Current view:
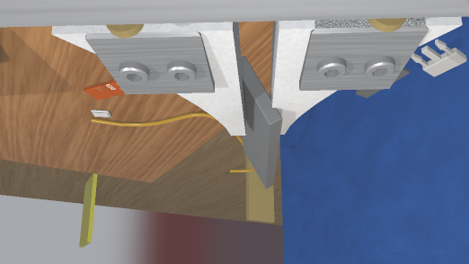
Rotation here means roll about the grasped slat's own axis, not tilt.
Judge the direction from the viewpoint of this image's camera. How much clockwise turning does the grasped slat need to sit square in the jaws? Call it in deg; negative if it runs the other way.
28
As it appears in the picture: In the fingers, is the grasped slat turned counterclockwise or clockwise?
Counterclockwise
